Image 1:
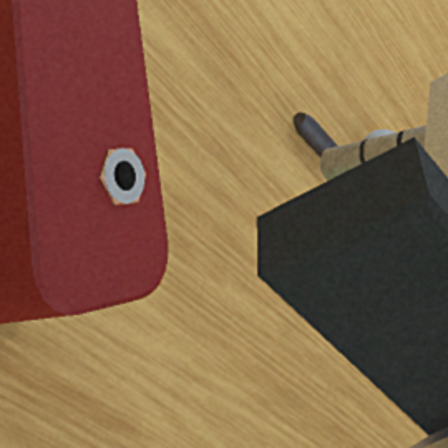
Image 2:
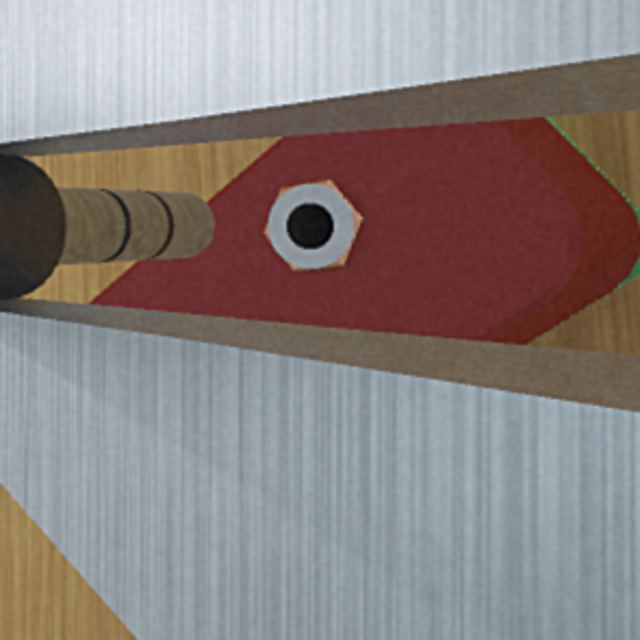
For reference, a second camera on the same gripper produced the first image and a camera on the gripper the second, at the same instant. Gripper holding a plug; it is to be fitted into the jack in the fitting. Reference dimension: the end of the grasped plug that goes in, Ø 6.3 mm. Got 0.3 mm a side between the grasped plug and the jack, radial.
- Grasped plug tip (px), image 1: x=327, y=167
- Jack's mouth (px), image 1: x=125, y=175
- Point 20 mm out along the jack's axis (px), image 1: x=188, y=159
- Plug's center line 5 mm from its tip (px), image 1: x=350, y=162
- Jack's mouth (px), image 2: x=310, y=226
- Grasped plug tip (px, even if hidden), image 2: x=187, y=225
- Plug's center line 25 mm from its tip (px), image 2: x=41, y=226
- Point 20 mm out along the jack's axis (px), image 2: x=251, y=225
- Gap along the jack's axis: 59.2 mm
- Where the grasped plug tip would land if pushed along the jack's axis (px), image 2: x=388, y=227
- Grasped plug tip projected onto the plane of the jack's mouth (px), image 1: x=106, y=215

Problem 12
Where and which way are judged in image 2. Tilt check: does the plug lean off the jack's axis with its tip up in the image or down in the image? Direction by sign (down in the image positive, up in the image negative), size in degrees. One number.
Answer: -0.6

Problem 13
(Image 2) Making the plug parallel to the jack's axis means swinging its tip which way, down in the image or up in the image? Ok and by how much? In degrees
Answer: Down, 0.6 degrees

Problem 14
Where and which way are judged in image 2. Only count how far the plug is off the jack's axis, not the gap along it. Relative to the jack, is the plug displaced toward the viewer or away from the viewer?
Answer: Toward the viewer

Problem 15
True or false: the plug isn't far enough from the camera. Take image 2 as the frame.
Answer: True
